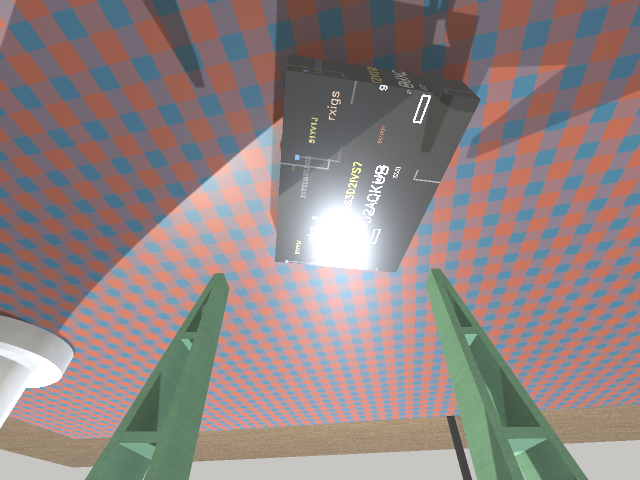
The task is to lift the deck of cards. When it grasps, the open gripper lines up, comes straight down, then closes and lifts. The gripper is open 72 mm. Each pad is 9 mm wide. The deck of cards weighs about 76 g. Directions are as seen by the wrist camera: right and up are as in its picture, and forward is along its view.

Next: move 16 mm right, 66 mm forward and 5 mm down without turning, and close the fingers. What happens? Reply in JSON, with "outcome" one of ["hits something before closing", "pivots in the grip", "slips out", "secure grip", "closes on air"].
{"outcome": "closes on air"}
